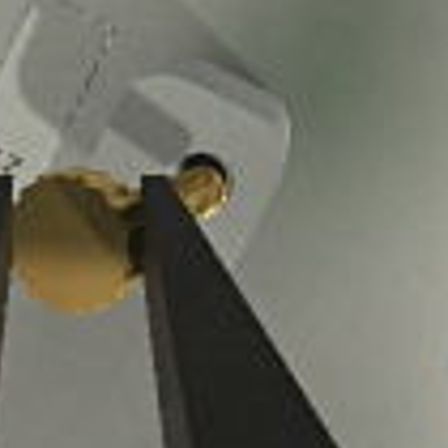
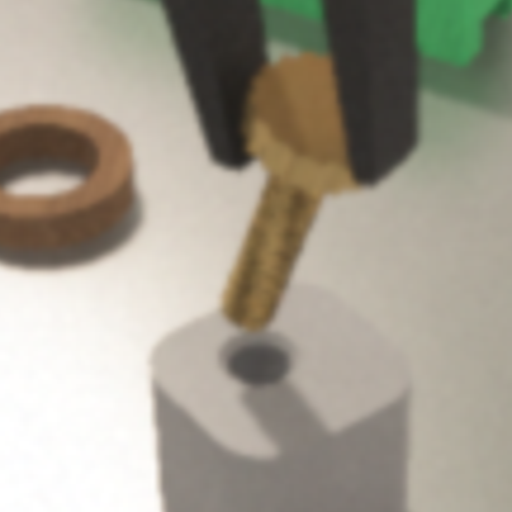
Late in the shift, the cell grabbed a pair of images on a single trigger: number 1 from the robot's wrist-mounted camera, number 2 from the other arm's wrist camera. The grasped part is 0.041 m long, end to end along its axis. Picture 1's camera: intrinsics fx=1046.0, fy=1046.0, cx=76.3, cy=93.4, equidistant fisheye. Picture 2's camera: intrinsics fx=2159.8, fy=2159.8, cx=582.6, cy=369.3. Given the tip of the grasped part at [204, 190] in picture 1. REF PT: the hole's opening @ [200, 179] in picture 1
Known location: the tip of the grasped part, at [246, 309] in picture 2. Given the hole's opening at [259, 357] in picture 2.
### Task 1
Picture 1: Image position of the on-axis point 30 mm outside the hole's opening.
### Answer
[173, 225]
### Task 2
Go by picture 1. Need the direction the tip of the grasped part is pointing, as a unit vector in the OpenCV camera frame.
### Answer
[0.53, -0.09, 0.84]
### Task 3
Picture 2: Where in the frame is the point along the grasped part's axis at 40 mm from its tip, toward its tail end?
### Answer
[323, 116]
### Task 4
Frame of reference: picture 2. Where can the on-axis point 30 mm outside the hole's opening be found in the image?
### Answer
[255, 187]
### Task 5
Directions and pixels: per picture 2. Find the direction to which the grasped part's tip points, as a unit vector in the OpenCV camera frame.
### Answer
[-0.35, 0.58, 0.73]
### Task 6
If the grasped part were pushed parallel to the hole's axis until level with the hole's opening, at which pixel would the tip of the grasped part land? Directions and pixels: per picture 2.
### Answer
[248, 354]
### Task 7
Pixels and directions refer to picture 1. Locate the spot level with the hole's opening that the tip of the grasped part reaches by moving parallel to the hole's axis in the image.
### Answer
[210, 179]
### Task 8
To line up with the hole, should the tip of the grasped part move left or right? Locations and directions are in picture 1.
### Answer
left
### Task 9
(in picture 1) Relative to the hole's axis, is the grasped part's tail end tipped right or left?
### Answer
left
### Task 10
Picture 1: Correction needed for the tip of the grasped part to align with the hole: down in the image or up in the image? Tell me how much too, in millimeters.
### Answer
down, 0.1 mm
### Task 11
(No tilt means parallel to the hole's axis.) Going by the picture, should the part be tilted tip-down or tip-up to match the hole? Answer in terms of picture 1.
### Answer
tip-up
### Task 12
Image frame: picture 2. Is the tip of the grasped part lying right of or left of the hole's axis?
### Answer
left
